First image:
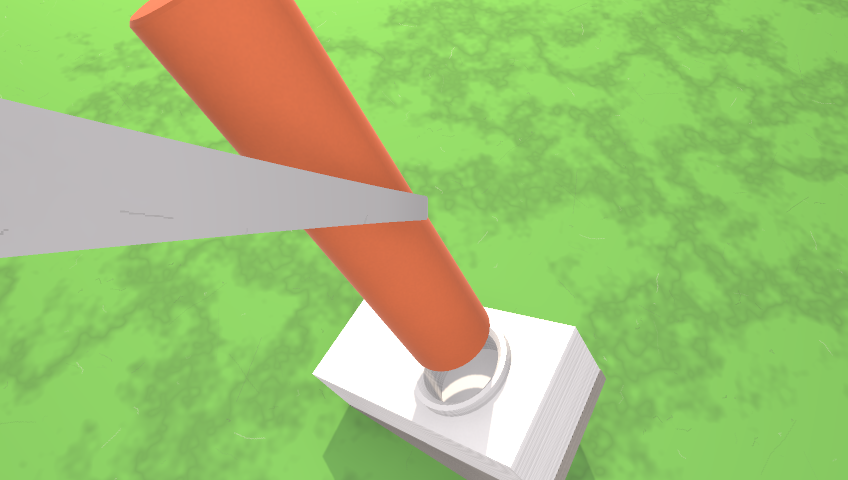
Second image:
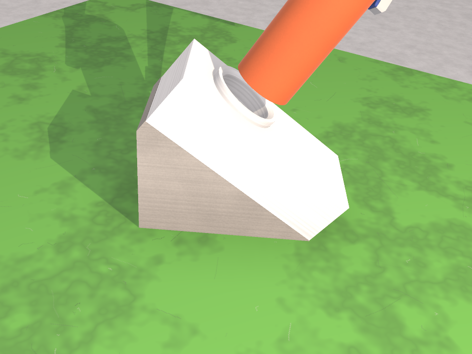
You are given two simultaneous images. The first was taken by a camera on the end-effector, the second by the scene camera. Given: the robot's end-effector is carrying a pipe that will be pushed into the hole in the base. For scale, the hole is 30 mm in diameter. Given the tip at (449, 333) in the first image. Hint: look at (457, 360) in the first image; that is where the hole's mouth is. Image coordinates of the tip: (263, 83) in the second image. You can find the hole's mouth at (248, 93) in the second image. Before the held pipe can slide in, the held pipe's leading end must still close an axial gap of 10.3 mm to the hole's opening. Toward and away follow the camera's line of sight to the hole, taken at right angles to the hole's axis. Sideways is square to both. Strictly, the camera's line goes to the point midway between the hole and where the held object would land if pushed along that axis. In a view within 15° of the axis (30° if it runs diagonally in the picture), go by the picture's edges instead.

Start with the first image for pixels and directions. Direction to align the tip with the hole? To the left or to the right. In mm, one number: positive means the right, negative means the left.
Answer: -4
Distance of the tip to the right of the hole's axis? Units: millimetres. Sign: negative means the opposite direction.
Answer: 4
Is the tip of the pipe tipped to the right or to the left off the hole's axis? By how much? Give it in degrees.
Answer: 2° left
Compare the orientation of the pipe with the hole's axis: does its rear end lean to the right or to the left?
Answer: right
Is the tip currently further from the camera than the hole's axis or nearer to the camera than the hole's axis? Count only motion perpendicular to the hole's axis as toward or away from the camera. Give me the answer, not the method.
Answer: further
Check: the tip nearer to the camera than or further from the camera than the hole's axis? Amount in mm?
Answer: 2 mm further
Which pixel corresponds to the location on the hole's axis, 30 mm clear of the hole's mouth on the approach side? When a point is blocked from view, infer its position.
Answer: (415, 312)
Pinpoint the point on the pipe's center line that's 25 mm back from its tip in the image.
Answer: (419, 291)
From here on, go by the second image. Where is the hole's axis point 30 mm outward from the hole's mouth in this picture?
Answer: (290, 49)
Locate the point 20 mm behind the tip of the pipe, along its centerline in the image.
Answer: (289, 51)
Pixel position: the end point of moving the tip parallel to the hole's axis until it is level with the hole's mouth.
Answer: (248, 98)
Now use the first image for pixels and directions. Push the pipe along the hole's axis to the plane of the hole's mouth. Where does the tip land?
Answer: (462, 348)
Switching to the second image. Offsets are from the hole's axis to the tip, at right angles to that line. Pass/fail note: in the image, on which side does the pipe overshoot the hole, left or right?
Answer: Right
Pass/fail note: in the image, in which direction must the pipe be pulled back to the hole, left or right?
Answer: Left
